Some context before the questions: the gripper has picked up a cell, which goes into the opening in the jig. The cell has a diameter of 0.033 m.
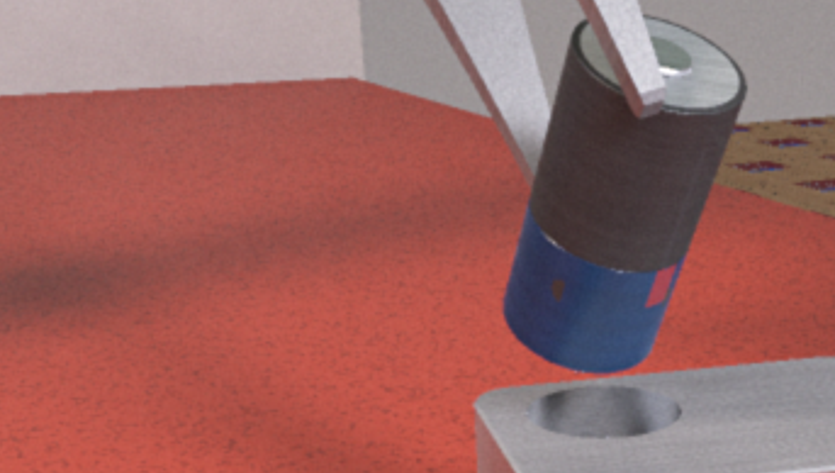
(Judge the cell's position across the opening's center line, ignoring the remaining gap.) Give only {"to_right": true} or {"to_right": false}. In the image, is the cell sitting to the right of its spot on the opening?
{"to_right": false}
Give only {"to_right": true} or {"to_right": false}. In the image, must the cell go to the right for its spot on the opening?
{"to_right": true}
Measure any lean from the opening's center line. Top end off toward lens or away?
toward
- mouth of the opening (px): (604, 410)
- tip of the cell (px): (578, 322)
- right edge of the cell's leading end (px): (653, 337)
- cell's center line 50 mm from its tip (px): (643, 114)
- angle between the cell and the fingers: 64°
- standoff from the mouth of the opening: 19.6 mm
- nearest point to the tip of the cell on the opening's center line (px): (603, 322)
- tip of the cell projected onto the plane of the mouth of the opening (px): (580, 410)
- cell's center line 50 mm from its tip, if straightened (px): (575, 72)
